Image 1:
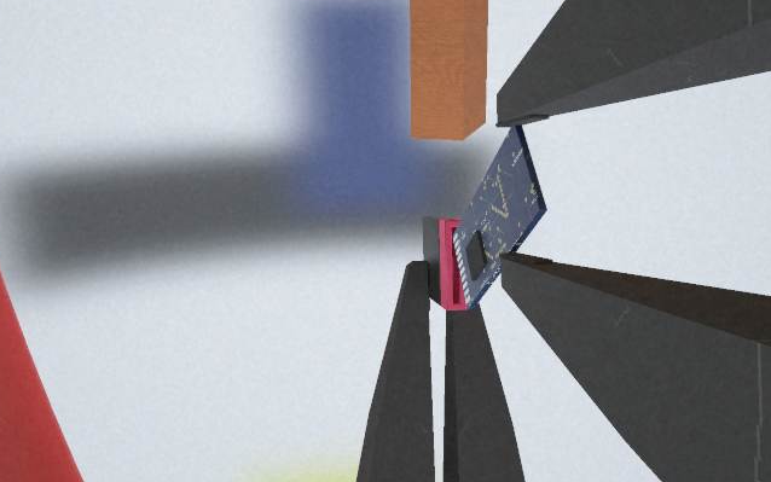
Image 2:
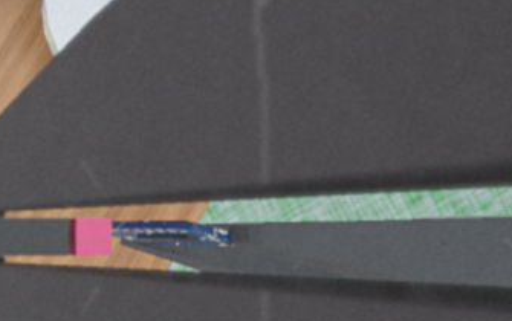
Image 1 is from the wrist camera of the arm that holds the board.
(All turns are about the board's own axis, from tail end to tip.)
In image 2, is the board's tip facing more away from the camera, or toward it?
toward
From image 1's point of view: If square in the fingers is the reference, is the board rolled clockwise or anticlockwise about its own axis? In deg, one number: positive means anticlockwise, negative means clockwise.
-1
